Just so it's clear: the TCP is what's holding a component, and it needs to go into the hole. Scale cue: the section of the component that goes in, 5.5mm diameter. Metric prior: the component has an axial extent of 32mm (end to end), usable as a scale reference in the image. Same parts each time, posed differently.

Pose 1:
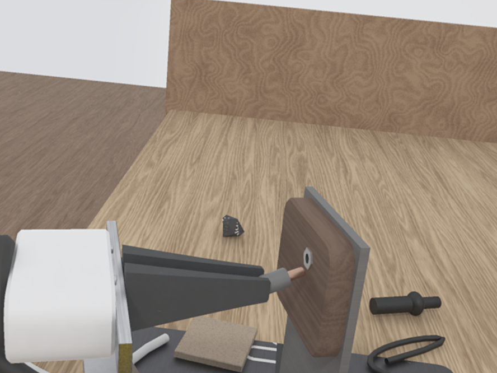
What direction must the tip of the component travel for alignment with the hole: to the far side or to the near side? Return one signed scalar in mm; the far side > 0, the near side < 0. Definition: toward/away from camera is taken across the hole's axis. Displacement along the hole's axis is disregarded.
2.3
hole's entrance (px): (307, 258)

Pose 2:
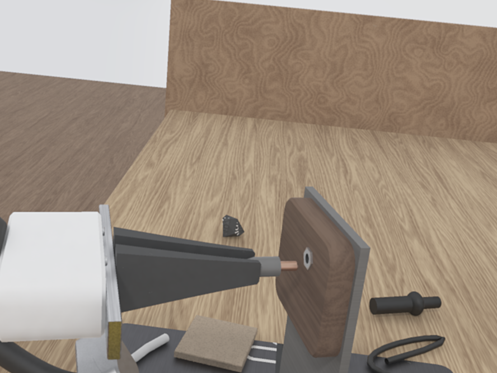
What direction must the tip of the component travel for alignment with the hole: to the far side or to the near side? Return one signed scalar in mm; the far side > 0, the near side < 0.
1.2
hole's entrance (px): (307, 258)

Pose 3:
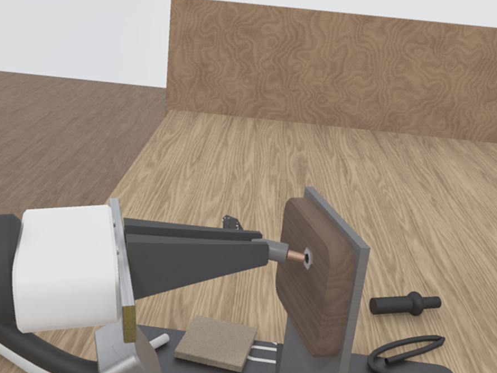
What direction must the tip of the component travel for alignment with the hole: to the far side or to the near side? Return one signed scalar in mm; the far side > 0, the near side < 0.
0.1
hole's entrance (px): (307, 258)

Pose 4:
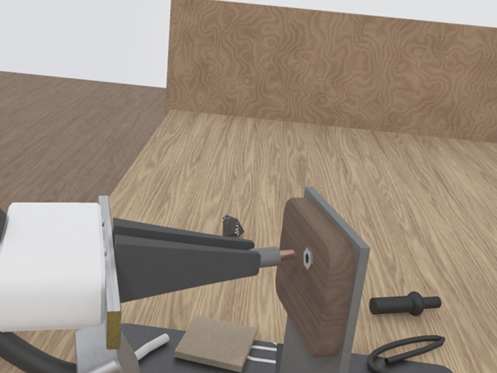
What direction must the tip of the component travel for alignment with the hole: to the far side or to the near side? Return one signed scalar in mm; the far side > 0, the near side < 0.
-1.6
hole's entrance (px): (307, 258)

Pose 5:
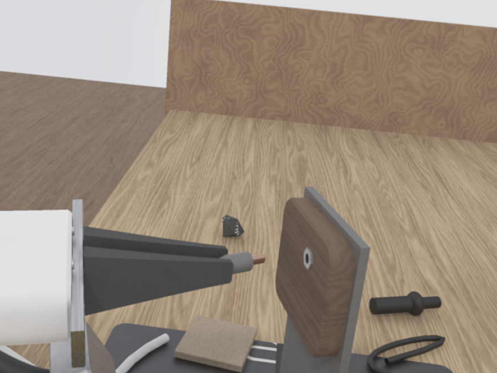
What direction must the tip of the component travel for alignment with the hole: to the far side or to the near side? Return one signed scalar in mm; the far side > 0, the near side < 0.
-7.1
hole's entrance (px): (307, 258)

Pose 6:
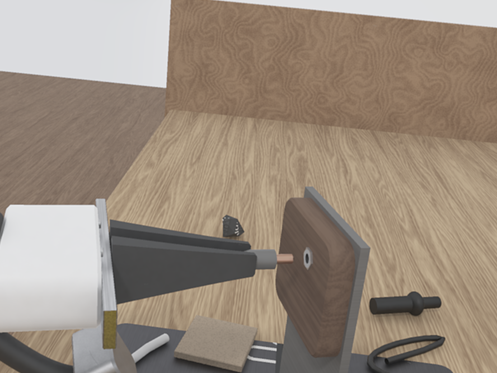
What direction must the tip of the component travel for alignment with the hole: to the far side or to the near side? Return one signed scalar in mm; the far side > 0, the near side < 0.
0.0
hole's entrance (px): (307, 258)

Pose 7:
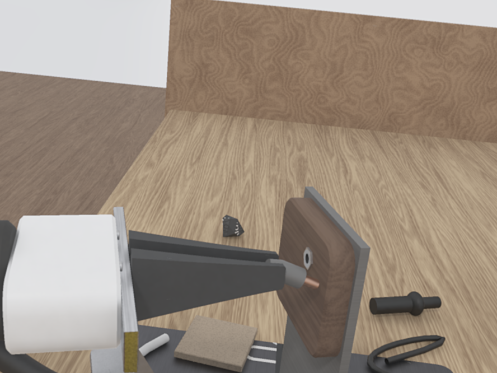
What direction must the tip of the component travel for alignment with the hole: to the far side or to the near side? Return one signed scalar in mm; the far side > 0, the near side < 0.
20.1
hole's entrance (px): (307, 258)
